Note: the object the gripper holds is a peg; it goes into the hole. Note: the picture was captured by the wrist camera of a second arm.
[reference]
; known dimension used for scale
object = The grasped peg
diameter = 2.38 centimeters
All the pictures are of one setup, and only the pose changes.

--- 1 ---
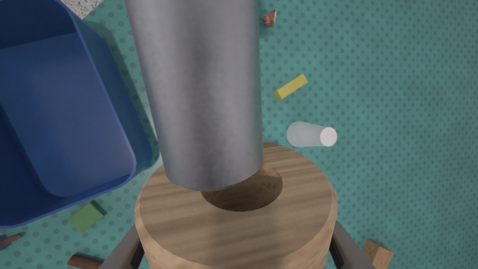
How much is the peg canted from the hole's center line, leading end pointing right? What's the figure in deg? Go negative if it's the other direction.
2.2
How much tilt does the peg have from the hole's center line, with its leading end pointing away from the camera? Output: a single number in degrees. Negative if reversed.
-4.1
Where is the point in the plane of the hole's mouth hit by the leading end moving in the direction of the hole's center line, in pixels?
[219, 199]

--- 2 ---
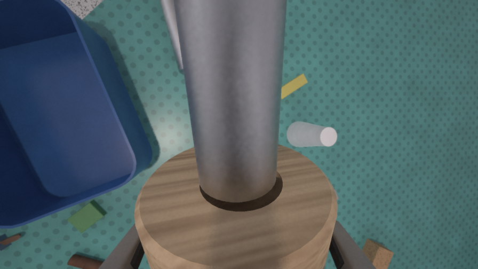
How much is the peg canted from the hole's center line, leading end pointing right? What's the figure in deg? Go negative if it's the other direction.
-0.1
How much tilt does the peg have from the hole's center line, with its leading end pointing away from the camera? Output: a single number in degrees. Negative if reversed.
0.0
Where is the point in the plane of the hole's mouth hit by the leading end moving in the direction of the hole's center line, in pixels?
[237, 180]

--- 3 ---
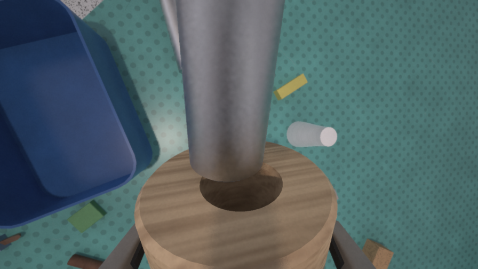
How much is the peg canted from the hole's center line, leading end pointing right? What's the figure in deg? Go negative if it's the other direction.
-4.6
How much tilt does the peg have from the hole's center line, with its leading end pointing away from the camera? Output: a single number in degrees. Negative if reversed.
4.3
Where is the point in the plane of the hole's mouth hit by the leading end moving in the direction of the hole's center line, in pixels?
[227, 171]

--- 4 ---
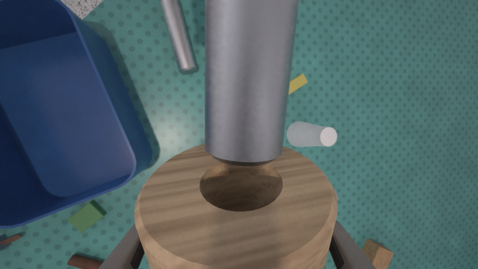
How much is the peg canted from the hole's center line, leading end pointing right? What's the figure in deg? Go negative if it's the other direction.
-4.5
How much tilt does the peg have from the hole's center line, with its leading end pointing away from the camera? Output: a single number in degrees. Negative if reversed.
-9.2
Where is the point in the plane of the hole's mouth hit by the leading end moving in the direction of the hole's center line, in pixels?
[243, 174]

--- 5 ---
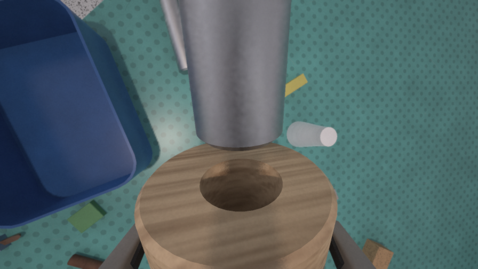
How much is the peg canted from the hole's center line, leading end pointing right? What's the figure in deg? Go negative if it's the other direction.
0.0
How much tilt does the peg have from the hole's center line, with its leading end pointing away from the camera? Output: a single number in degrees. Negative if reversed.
0.0
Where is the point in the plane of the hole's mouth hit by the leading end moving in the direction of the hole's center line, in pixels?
[240, 179]

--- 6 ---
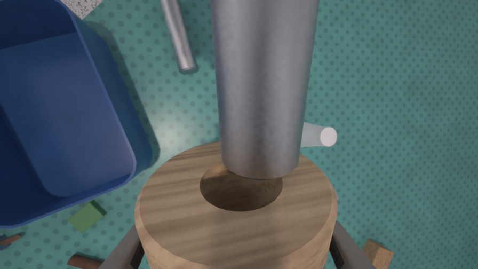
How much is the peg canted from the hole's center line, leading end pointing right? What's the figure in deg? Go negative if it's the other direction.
-0.5
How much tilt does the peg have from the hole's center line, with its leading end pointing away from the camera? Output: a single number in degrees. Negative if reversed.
1.2
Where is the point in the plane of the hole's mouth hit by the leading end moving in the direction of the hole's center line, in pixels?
[258, 174]

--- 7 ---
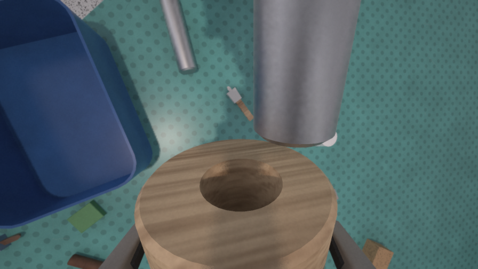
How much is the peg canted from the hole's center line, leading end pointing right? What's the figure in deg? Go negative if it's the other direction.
0.0
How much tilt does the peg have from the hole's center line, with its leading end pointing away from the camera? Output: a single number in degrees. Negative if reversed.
0.0
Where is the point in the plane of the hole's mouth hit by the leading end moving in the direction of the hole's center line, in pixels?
[288, 170]
